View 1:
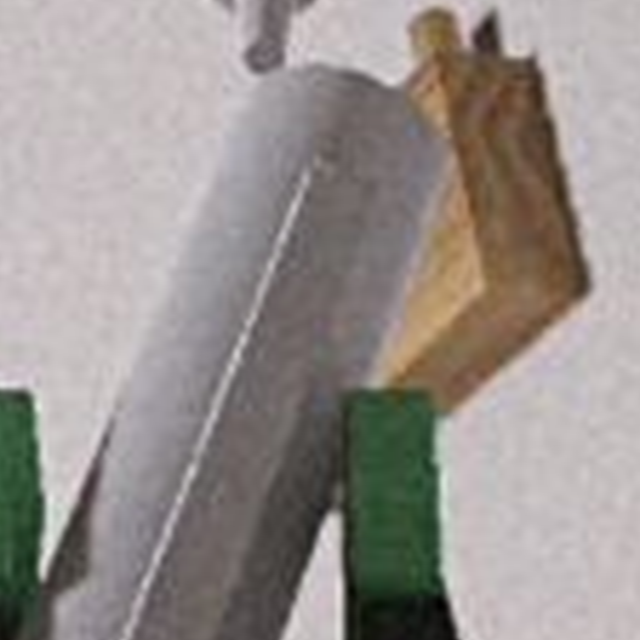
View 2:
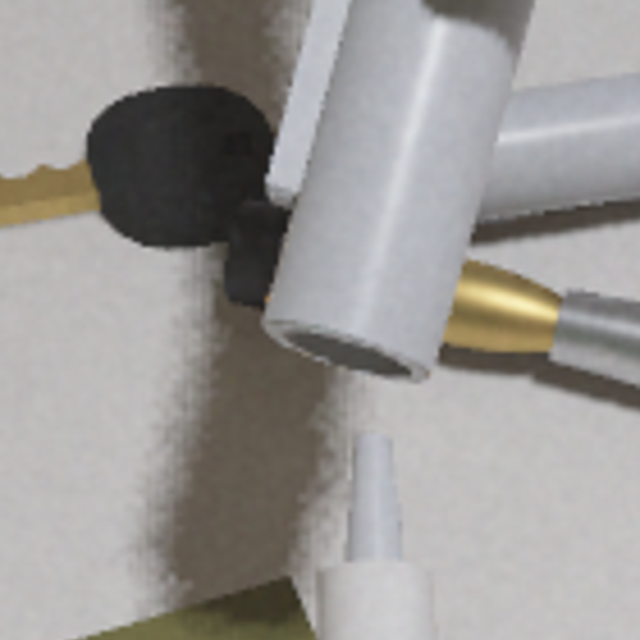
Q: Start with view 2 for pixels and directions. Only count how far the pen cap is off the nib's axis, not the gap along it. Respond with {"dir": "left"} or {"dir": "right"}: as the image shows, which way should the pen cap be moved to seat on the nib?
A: {"dir": "right"}
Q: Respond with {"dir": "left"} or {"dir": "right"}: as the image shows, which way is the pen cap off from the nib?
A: {"dir": "left"}
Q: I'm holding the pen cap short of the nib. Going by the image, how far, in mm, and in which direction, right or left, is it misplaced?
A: 2 mm, left
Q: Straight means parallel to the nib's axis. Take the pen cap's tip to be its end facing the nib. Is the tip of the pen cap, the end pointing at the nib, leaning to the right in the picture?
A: No
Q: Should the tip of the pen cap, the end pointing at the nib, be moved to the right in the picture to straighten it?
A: Yes
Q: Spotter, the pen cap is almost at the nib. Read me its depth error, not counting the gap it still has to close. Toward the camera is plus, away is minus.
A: -5 mm
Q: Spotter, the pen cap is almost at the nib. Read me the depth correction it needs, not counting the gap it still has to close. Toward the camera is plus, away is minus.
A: +5 mm
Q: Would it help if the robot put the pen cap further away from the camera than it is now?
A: No
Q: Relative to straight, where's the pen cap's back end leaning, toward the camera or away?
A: It's leaning toward the camera.
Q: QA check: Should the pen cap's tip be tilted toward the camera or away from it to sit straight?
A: The tip should be tilted 11° toward the camera.
